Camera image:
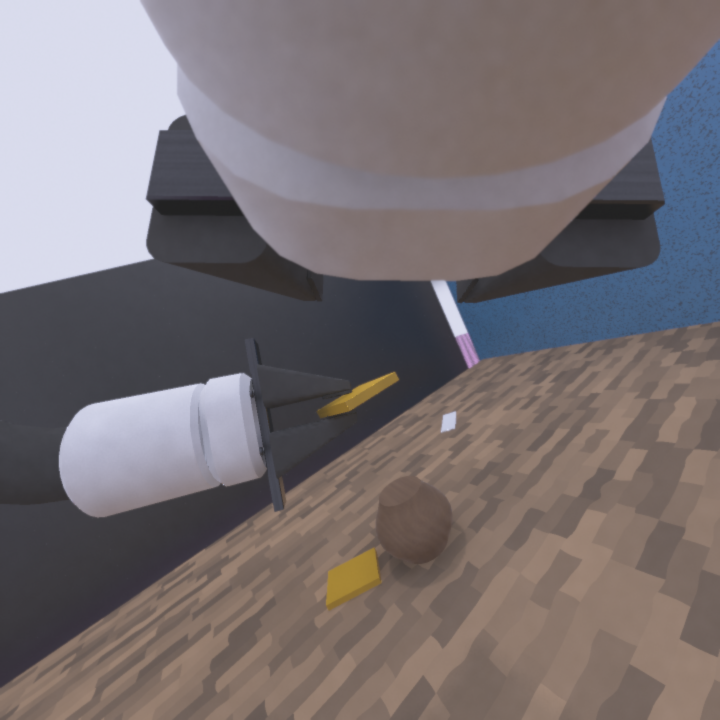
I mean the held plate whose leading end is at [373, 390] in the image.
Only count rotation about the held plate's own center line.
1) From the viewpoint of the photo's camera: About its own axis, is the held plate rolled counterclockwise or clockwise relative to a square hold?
Counterclockwise
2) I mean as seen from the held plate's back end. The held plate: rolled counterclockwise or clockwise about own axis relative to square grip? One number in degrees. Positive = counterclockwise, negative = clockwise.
-17.2
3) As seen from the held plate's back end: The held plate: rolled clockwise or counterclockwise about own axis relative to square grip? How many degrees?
Clockwise, 17.2°
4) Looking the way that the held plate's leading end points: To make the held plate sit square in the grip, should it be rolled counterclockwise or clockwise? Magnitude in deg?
Counterclockwise, 17.2°
